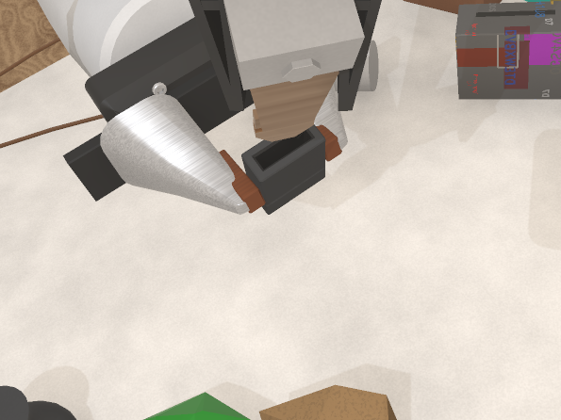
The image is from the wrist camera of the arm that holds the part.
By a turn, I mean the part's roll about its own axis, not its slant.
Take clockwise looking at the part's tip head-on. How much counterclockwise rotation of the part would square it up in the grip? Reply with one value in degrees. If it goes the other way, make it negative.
14
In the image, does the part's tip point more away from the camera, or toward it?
away
